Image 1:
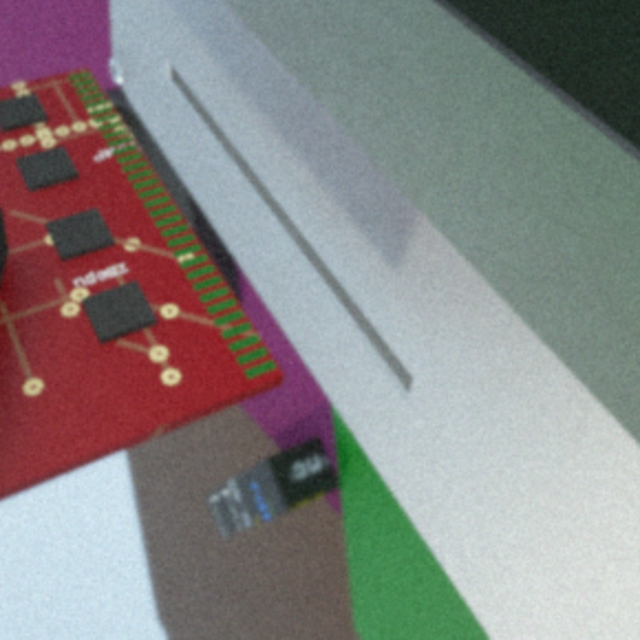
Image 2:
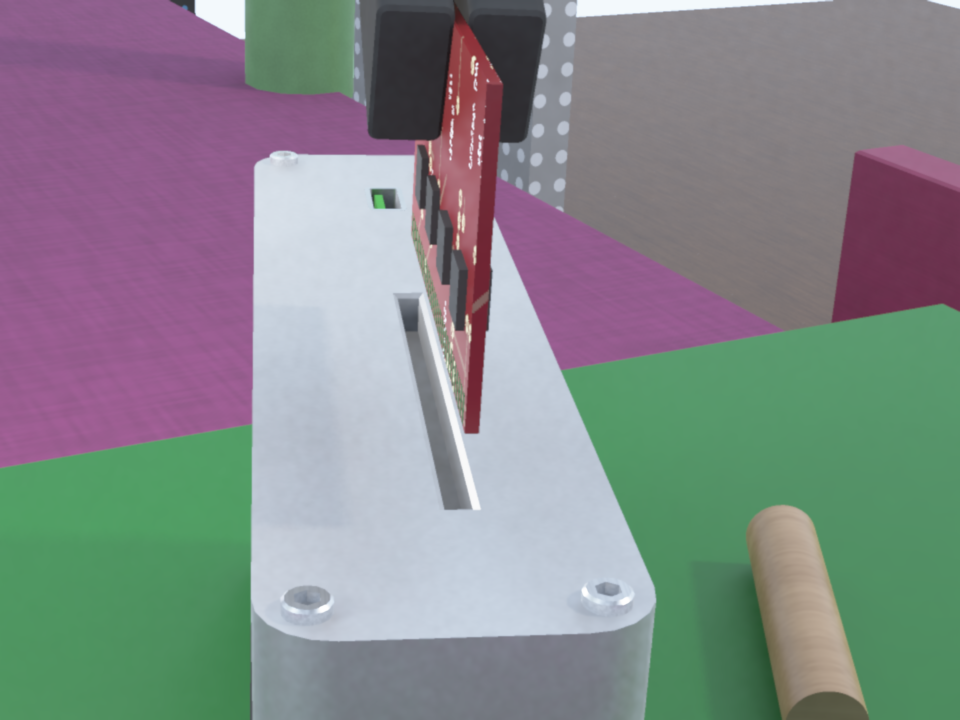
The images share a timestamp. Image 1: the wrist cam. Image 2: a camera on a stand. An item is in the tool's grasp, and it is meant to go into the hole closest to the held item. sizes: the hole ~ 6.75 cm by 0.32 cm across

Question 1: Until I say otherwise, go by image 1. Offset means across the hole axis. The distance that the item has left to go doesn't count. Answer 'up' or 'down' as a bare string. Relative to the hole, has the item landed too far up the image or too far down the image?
up

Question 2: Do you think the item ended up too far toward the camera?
No

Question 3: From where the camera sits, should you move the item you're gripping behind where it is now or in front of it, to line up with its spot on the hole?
In front
